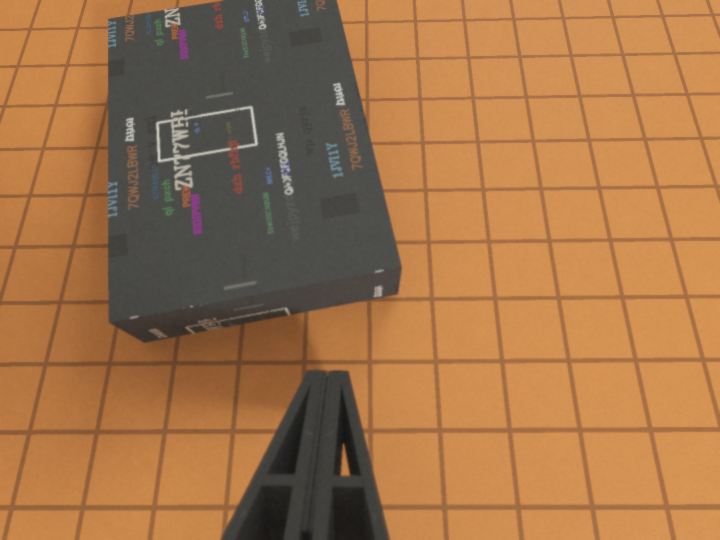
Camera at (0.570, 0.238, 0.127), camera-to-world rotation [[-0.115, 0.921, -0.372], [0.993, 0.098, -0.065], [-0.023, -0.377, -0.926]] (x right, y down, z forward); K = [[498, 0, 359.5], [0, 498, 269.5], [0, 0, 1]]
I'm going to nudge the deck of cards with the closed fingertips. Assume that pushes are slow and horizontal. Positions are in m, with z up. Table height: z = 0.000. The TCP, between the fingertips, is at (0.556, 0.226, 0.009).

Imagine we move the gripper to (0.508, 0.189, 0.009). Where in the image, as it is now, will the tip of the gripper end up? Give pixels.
(216, 204)

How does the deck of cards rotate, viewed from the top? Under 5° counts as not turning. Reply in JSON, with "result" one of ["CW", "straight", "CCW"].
{"result": "CW"}
